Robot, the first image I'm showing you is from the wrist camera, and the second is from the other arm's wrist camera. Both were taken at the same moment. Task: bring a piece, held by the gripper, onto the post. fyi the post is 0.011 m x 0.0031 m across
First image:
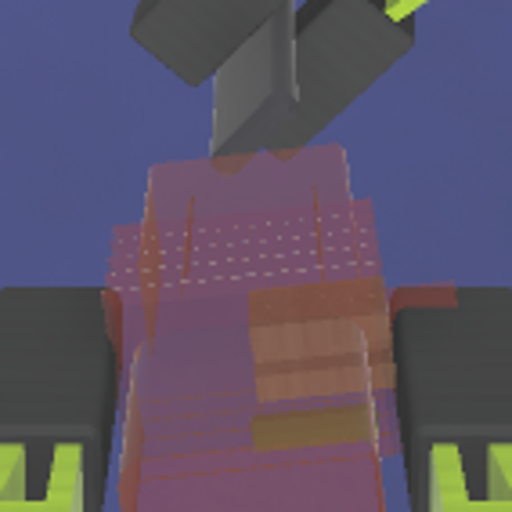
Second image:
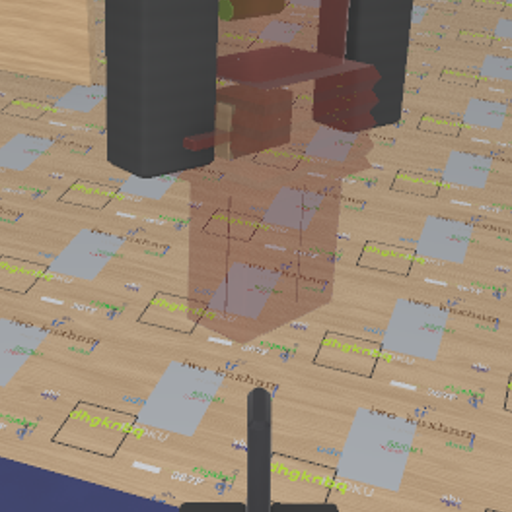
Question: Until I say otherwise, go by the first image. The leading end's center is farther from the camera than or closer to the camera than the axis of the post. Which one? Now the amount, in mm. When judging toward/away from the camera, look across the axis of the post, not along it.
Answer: 0.2 mm closer
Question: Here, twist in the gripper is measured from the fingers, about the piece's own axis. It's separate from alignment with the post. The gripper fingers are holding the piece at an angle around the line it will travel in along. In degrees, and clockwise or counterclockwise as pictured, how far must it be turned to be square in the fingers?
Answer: 7 degrees, clockwise
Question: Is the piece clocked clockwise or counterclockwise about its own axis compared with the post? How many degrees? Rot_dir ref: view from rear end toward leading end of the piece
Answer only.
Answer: 41° clockwise
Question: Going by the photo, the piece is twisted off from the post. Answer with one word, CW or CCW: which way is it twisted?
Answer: CW
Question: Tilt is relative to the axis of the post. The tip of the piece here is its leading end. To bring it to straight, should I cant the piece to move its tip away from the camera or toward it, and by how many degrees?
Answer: Tip toward the camera, 4°
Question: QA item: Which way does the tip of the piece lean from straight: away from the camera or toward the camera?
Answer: The tip leans 4° away from the camera.
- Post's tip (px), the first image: (253, 137)
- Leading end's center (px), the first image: (252, 202)
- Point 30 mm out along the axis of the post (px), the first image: (252, 305)
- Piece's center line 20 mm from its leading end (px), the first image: (252, 309)
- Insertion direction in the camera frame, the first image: [0.02, -0.27, 0.96]
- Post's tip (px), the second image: (259, 403)
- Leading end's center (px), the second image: (261, 310)
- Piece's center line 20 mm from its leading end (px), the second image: (269, 158)
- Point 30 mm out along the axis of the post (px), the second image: (260, 182)
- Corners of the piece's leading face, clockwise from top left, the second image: (184, 319), (277, 279), (334, 302), (242, 346)
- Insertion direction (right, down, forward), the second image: [0.00, 0.94, 0.35]
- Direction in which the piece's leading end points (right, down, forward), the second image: [-0.05, 0.91, 0.40]
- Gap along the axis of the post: 13.4 mm
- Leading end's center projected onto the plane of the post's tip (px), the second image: (260, 404)
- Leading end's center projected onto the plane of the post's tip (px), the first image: (253, 135)
